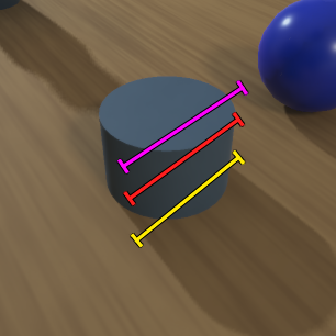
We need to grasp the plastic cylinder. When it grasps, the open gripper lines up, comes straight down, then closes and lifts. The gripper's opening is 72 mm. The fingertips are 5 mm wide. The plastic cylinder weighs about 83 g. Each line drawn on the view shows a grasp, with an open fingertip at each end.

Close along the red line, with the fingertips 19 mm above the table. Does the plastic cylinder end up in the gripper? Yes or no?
Yes
